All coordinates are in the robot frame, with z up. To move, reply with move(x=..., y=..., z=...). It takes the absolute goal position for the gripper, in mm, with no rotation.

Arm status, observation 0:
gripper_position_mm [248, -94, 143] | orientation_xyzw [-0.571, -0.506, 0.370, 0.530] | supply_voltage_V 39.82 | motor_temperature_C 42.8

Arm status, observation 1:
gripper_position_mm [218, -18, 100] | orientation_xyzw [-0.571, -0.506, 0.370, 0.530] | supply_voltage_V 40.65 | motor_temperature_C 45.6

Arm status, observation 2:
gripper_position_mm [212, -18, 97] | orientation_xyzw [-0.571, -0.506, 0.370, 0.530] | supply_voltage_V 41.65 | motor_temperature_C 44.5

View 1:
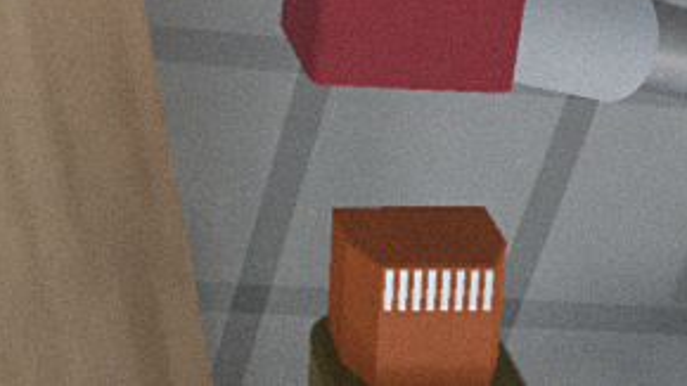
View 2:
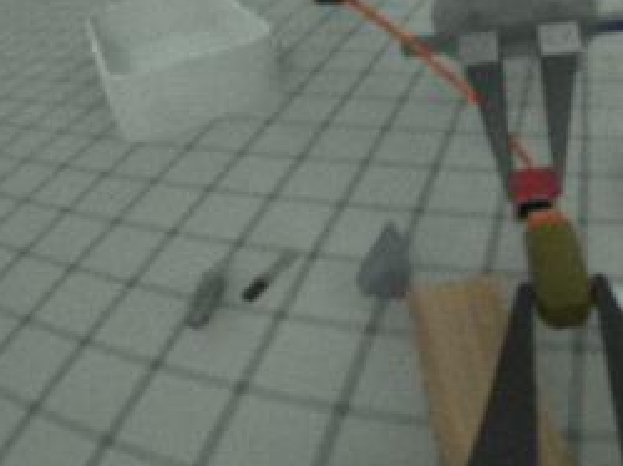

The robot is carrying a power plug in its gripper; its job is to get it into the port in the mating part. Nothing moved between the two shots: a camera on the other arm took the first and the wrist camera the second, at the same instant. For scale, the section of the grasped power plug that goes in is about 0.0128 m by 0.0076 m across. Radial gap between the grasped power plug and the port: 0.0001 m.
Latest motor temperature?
44.5 C
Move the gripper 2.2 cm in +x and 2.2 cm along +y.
move(x=234, y=4, z=97)
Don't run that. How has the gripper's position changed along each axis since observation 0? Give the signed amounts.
[-36, 76, -46]
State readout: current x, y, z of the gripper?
[212, -18, 97]
